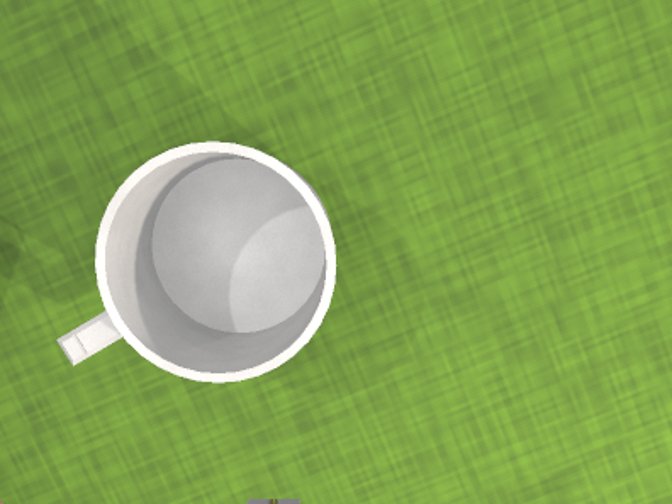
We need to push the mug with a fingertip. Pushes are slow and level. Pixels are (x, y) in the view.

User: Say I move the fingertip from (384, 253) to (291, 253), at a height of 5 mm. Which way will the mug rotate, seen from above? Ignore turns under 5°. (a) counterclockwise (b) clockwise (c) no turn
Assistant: c
